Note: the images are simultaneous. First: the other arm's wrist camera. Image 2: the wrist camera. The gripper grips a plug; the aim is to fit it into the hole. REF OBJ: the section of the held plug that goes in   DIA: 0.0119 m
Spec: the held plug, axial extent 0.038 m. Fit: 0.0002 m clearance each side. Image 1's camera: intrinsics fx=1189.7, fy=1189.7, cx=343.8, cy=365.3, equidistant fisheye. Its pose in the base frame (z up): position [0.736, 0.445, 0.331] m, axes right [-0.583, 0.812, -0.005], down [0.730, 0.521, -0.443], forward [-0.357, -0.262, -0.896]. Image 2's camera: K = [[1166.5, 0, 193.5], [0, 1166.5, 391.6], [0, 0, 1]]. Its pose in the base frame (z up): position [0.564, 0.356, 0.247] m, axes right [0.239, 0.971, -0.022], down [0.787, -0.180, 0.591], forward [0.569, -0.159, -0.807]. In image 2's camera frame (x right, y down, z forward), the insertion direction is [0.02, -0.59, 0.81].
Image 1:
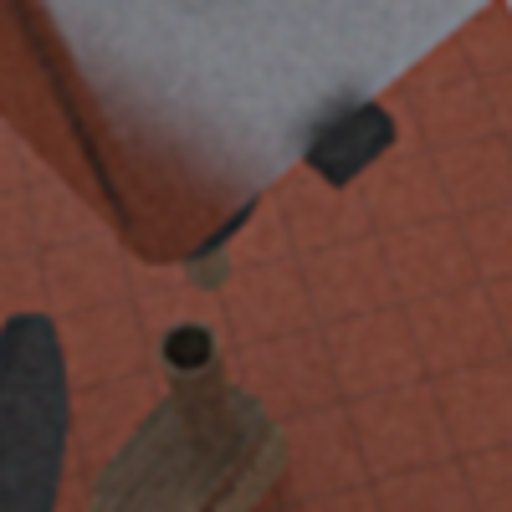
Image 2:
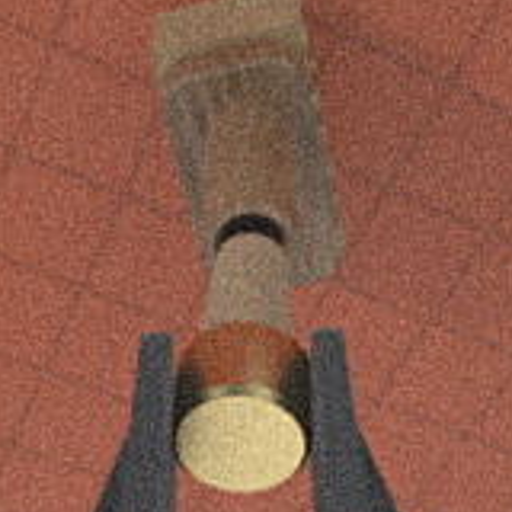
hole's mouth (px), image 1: (188,347)
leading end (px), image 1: (209,271)
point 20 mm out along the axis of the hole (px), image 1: (177,306)
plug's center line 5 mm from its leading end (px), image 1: (205,260)
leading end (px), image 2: (251,264)
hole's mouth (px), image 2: (251,246)
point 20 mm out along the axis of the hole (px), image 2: (253,313)
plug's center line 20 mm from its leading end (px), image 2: (245,351)
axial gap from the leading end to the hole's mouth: 2.30 cm
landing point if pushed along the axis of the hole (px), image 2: (248,189)
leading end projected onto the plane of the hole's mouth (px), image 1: (219,321)
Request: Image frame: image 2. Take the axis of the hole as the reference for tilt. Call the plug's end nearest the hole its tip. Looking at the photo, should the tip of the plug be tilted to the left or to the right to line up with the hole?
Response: To the left.
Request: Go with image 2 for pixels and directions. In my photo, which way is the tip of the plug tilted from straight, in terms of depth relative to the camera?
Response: Toward the camera
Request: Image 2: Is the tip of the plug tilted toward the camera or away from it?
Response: toward
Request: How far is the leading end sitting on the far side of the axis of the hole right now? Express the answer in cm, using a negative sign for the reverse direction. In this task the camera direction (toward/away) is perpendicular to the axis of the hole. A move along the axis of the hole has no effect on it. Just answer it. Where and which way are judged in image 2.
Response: -1.01
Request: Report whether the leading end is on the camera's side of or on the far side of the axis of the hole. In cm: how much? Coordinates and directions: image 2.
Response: 1.01 cm to the camera's side
